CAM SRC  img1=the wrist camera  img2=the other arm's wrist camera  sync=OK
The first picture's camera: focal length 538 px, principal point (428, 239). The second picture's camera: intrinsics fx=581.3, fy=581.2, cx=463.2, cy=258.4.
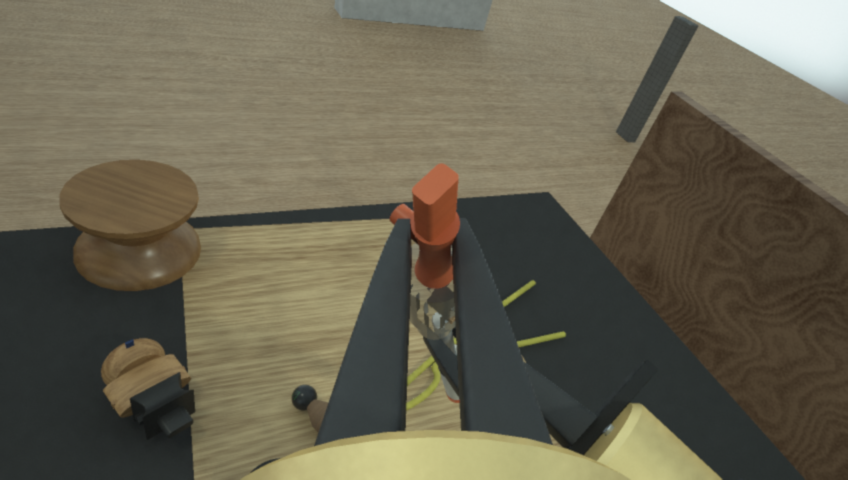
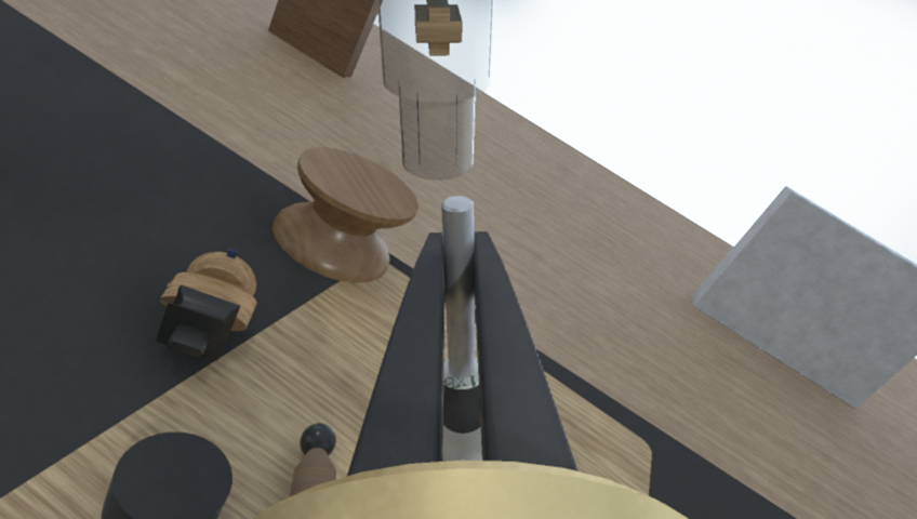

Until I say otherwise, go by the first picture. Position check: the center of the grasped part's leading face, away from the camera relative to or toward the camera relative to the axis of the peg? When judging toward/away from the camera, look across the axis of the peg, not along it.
Toward
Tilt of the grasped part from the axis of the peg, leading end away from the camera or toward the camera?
Away
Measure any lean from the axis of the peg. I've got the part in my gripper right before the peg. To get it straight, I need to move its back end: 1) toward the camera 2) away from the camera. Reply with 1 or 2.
2
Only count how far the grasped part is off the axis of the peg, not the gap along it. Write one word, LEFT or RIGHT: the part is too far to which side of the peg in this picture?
LEFT
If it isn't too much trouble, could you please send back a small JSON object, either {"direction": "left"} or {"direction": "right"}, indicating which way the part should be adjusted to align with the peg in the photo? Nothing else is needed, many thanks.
{"direction": "right"}
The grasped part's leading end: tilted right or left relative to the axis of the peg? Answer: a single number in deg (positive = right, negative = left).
-4.5
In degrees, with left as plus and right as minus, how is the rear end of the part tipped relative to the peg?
-4.5°
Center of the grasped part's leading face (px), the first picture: (434, 320)
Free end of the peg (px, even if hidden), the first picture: (440, 319)
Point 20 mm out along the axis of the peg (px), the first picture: (436, 301)
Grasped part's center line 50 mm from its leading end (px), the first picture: (435, 271)
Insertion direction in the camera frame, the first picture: [0.10, 0.48, 0.87]
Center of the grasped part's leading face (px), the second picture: (437, 162)
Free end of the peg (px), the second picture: (457, 202)
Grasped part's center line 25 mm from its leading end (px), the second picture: (436, 46)
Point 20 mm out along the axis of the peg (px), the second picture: (455, 117)
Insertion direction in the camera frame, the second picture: [0.02, 0.84, 0.54]
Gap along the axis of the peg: 11 mm
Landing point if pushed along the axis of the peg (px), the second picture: (439, 206)
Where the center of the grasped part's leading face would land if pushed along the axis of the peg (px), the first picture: (437, 329)
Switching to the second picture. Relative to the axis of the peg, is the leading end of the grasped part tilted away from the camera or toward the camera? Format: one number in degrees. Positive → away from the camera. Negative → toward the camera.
5.6
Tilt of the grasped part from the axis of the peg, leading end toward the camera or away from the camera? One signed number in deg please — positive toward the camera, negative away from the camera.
-5.6
